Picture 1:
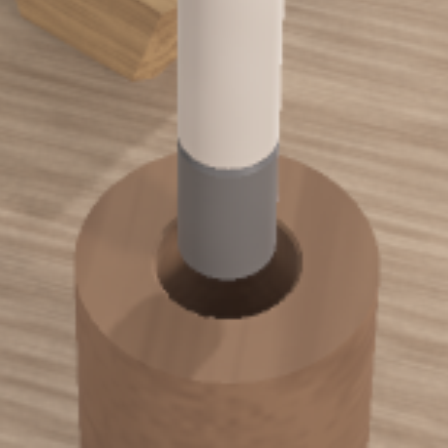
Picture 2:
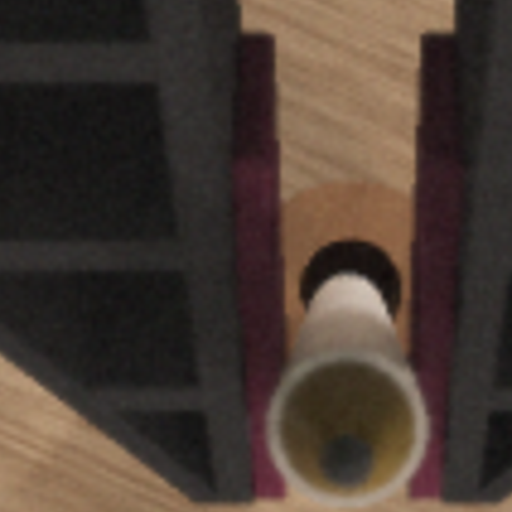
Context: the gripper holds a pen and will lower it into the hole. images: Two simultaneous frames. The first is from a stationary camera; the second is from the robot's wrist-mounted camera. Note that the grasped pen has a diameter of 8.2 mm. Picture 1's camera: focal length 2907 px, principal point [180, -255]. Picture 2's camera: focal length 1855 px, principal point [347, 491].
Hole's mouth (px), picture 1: [226, 260]
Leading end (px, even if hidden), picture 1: [226, 249]
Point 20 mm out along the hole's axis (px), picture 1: [229, 92]
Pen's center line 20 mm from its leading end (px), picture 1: [229, 78]
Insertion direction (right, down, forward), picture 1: [0.00, 0.78, 0.63]
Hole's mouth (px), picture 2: [350, 290]
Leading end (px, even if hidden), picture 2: [347, 307]
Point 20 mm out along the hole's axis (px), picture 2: [350, 298]
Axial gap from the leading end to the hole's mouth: 3.4 mm
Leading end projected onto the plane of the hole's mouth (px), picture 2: [347, 306]
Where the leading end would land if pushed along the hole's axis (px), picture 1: [226, 276]
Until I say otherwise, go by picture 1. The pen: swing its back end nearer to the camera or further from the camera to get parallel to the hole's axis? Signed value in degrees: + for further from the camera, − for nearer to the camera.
0
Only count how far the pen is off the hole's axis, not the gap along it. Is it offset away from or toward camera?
Toward
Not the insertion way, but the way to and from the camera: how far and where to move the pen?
1.8 mm farther from the camera
